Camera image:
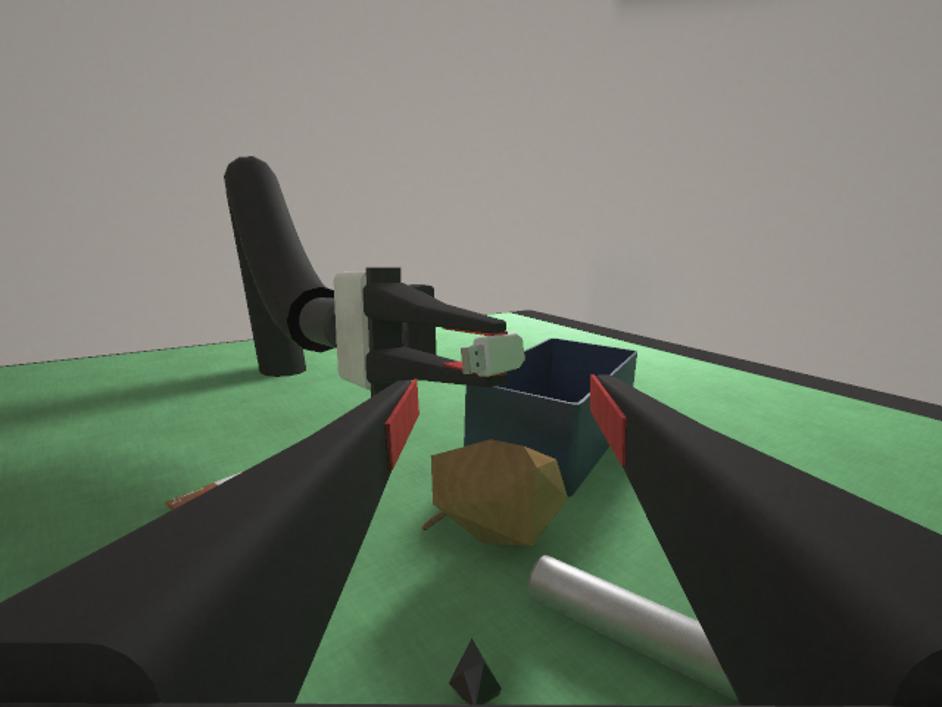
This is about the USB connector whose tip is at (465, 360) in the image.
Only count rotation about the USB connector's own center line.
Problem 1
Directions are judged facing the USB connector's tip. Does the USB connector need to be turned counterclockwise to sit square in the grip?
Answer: no
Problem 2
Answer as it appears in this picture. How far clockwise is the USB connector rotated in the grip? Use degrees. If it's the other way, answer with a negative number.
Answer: -7
